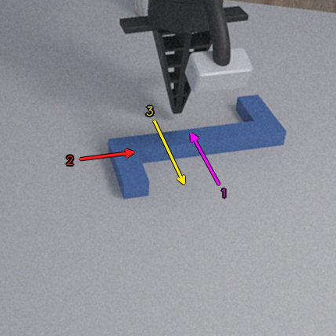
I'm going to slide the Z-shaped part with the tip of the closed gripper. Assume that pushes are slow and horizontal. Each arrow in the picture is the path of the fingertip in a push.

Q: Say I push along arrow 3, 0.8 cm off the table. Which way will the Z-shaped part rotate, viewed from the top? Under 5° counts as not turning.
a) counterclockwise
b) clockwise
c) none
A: a
